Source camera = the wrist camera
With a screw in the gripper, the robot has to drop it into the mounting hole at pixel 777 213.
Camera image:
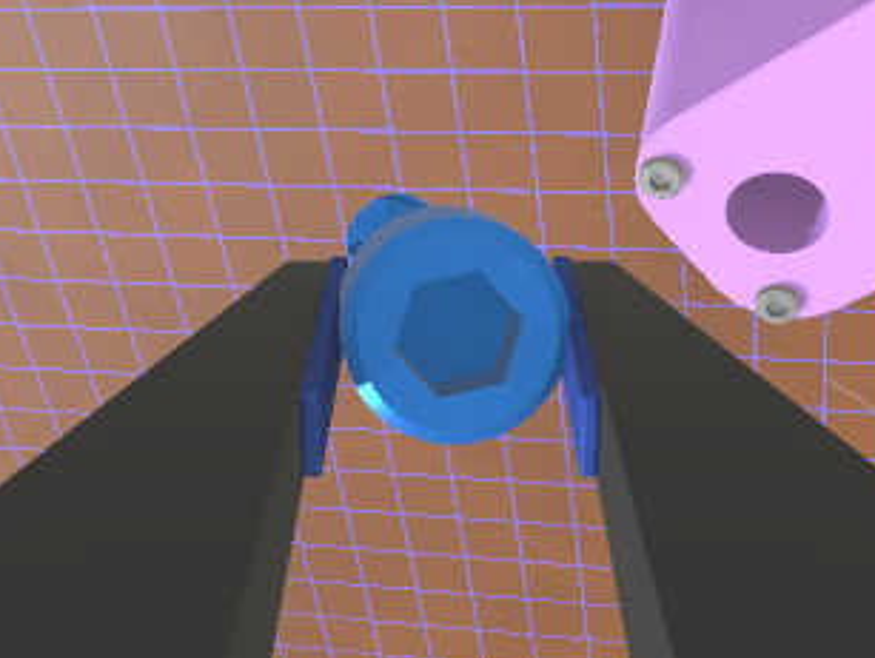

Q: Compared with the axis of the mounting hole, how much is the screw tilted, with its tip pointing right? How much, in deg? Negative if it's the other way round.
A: -13

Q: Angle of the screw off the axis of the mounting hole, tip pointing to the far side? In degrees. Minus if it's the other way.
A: 35

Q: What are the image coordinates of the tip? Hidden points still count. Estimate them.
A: (396, 242)

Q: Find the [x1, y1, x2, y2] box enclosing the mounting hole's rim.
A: [725, 172, 829, 253]

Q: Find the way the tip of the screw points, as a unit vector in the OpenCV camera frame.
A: [-0.12, -0.09, 0.99]

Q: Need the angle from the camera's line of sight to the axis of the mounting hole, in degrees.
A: 38°

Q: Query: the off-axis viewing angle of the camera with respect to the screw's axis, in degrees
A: 8°

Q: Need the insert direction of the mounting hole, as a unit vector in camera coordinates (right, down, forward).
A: [0.20, -0.60, 0.77]

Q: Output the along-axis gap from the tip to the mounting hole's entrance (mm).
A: 15.0 mm

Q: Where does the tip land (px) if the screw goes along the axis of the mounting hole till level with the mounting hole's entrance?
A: (422, 168)

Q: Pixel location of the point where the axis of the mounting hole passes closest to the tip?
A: (772, 293)
